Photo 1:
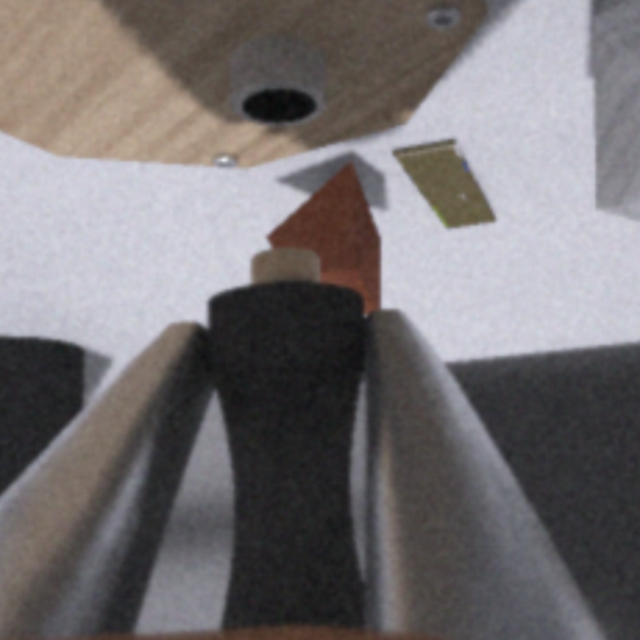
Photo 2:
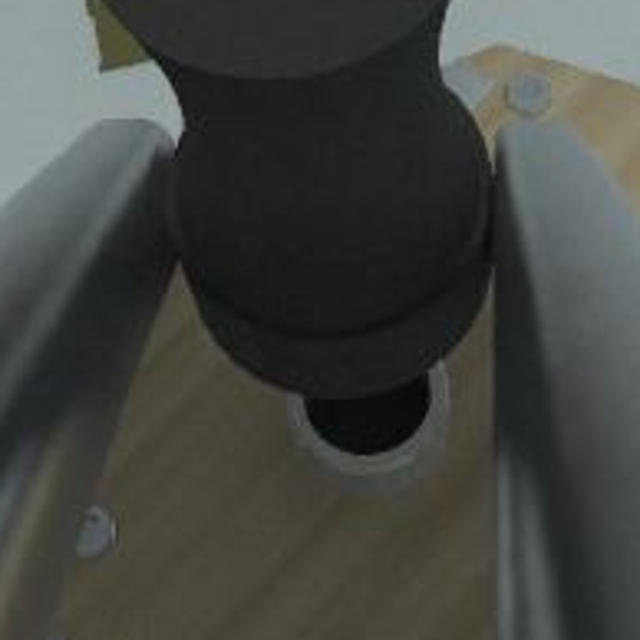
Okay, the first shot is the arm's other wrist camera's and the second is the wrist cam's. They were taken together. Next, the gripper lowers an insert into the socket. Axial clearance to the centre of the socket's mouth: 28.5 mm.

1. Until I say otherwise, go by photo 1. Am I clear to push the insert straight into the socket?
Yes. It's lined up and straight, so slide it straight in.

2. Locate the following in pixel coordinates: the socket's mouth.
[279, 106]

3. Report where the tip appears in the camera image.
[284, 257]

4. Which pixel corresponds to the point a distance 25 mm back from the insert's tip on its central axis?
[289, 402]

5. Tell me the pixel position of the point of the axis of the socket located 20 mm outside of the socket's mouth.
[283, 211]

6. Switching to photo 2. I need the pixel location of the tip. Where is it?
[347, 289]

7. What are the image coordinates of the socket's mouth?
[367, 392]

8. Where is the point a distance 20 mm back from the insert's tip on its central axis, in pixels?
[330, 194]

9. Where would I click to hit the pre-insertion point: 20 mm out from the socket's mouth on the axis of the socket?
[354, 322]

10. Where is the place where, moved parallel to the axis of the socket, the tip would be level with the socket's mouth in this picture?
[366, 393]

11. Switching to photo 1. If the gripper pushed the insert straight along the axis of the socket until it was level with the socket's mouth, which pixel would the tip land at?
[279, 106]
